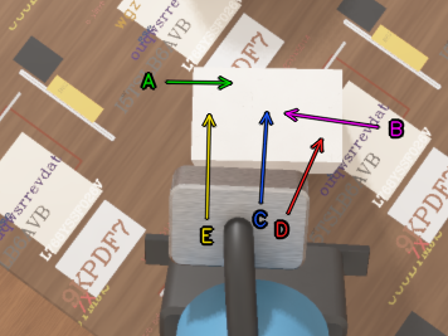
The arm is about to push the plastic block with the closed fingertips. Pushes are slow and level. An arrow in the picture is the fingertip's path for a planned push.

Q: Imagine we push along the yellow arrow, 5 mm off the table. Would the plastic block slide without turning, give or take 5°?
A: No.

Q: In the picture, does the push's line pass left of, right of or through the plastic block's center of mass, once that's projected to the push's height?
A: Left of it

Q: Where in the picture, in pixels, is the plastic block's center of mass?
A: (266, 123)

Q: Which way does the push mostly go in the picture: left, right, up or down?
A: up

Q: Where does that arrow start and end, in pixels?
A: From (207, 218) to (209, 115)
